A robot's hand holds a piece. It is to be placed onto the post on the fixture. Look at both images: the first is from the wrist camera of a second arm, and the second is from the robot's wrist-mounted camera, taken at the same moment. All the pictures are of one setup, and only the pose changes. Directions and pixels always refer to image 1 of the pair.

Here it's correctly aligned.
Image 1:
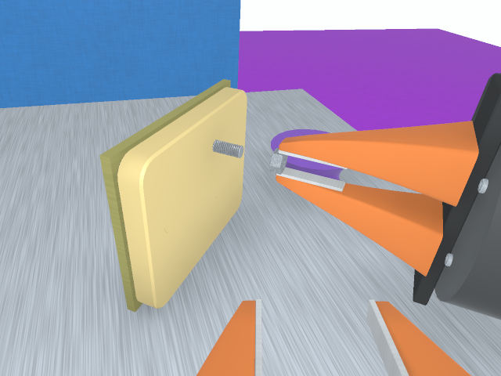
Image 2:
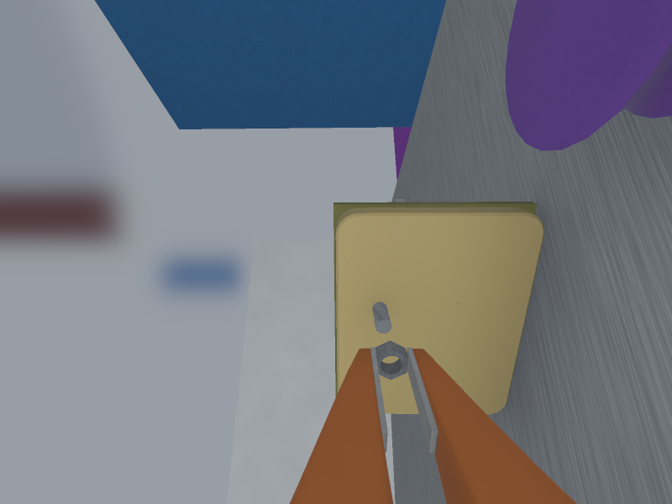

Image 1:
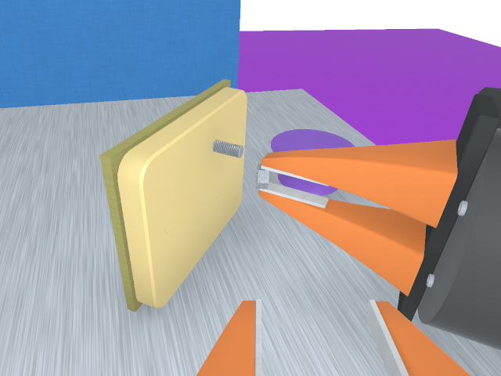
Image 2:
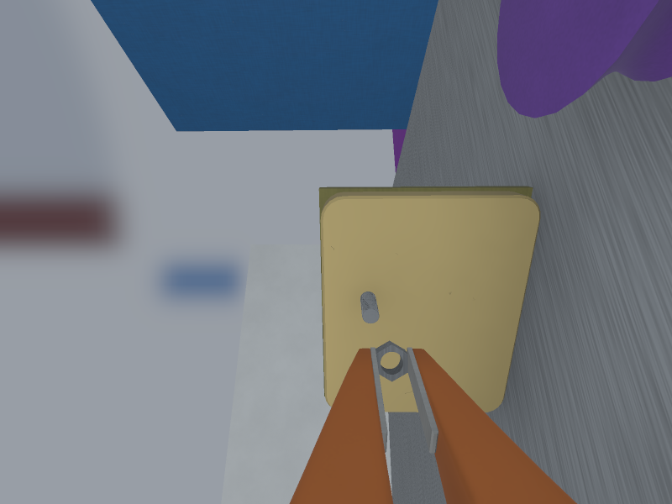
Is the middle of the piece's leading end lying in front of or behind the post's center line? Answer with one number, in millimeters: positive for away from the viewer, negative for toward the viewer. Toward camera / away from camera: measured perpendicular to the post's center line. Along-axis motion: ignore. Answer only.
-4.4
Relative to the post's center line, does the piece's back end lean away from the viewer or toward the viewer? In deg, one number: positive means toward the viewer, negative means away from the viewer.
-18
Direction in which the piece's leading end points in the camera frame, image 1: [-1.00, -0.07, -0.01]

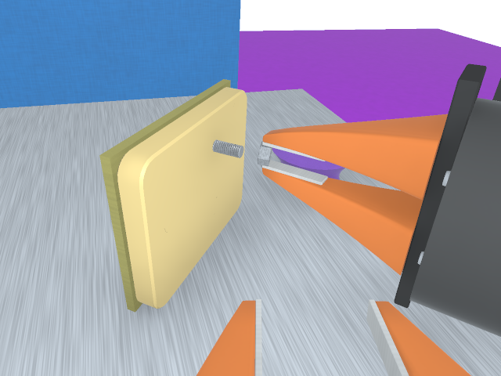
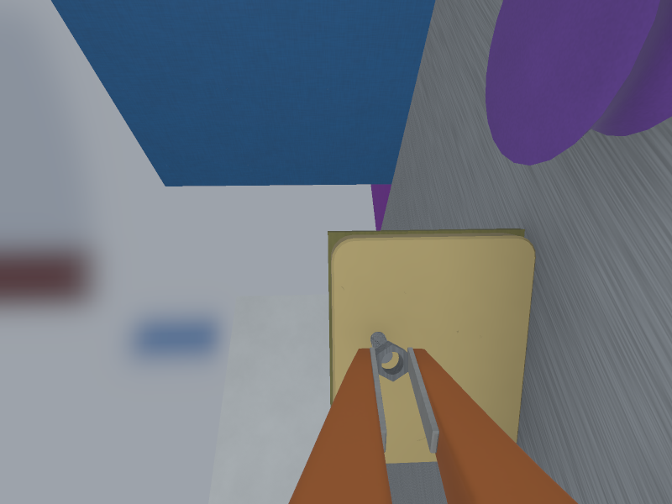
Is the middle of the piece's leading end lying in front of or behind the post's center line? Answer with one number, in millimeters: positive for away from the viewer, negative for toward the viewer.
+2.8
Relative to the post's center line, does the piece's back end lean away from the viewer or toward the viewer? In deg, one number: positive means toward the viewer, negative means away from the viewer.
-11
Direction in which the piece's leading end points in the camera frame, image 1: [-0.97, -0.21, 0.10]
